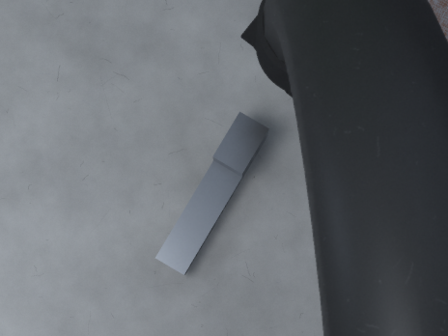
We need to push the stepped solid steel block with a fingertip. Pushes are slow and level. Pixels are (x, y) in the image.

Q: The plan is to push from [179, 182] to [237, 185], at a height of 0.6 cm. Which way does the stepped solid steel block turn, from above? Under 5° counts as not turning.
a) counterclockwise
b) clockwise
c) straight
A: a
